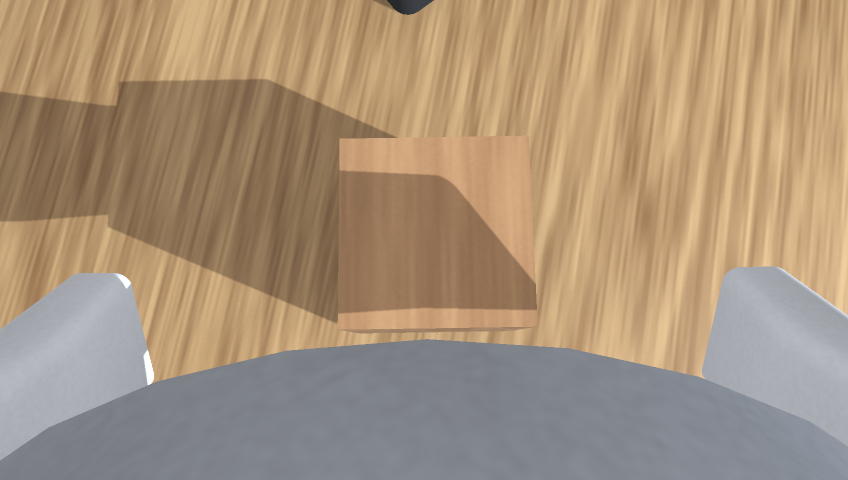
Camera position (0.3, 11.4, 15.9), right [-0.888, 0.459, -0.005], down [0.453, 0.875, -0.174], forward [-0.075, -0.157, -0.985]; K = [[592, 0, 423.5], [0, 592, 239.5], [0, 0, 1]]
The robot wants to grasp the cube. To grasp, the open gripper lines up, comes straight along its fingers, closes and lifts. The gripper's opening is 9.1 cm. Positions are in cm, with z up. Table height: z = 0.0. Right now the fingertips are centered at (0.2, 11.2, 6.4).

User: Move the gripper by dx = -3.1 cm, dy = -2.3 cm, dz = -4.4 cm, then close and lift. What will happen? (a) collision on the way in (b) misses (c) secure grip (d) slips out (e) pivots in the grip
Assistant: c

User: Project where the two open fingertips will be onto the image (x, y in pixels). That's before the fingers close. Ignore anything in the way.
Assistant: (310, 190) and (684, 186)

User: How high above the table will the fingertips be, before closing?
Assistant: 1.9 cm
